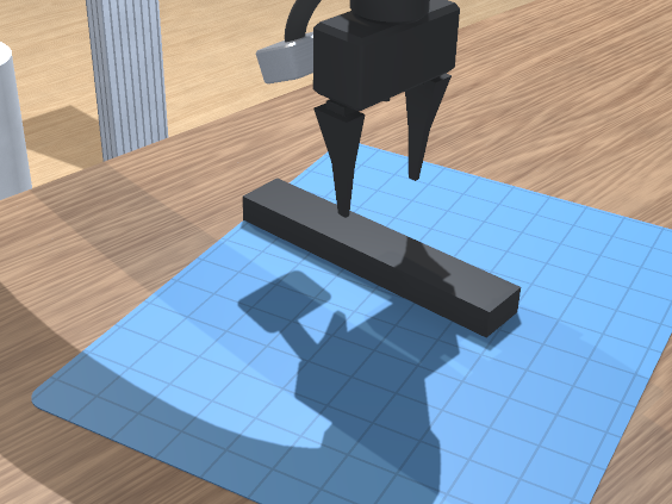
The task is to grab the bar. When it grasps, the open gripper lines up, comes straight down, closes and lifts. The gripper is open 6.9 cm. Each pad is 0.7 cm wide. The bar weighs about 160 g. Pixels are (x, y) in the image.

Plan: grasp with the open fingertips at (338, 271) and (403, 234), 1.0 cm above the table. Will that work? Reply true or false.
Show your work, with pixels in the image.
Way in: clear.
The fingers overlap it by 1.0 cm from their tips.
Width at the pads: 3.7 cm
Once gripped, the pads press on it head-on.
Weight: about 160 g
Center of mass: (373, 251), 0.0 cm horizontally from the middle of where it's gripped
The pads can hold that.
Answer: true
